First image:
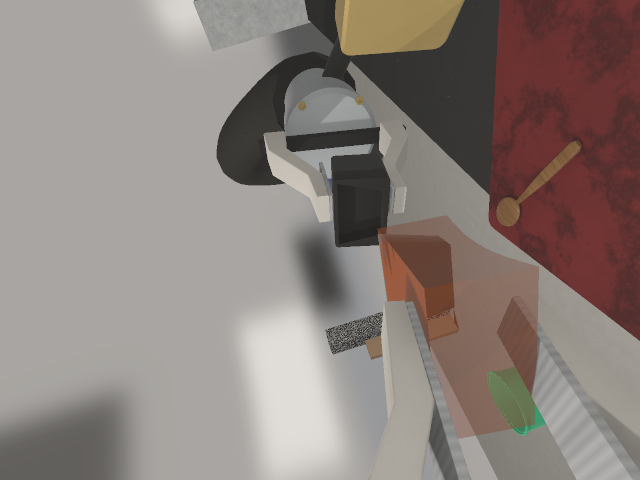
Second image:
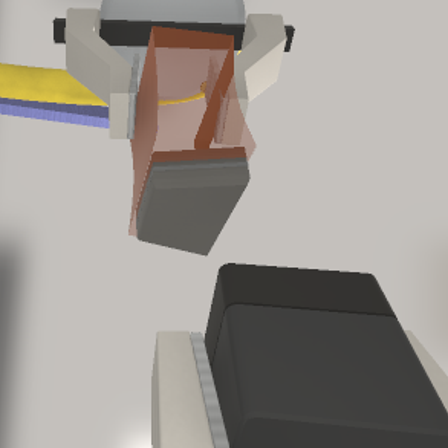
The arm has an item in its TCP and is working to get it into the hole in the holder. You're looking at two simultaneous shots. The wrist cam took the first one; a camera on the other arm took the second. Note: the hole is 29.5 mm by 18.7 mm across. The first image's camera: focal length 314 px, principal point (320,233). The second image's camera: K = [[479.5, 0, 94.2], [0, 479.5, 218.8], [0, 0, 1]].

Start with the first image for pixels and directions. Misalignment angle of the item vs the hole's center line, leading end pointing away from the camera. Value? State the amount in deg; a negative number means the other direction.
17
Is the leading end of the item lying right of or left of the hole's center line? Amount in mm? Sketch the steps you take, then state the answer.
Leading end at (410,269), hole at (360,215)
Gap along the axis ≈ 33.2 mm
Pushed straight in, it lands at (391,213)
Its miss has a component of 29.6 px right
Scale that way ≈ 2.49 px/mm
Offset = 29.6 / 2.49 = 11.9 mm
Final answer: right, 11.9 mm
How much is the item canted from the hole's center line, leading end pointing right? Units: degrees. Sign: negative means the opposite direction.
-8
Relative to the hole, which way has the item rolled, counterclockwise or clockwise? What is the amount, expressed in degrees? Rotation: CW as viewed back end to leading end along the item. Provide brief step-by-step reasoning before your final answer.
Across its leading end, its midline runs from (384,274) to (437,264)
Matched to the hole, that would run from (383,271) to (437,267)
So it's rolled about 7° counterclockwise
Final answer: counterclockwise, 7°
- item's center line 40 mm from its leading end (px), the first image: (474,350)
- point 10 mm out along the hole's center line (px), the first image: (363,229)
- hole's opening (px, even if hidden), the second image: (273,343)
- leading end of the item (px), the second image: (186,220)
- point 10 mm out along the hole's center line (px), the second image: (262,299)
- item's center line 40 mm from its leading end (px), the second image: (176,98)
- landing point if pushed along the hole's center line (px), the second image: (195,338)
